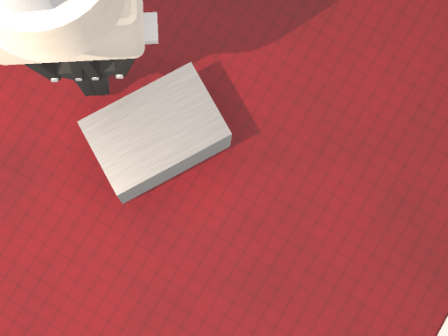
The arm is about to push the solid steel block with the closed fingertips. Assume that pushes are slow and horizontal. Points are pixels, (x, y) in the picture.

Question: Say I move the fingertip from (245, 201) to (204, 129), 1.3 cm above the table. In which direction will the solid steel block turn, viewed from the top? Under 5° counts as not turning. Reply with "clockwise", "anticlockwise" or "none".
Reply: anticlockwise
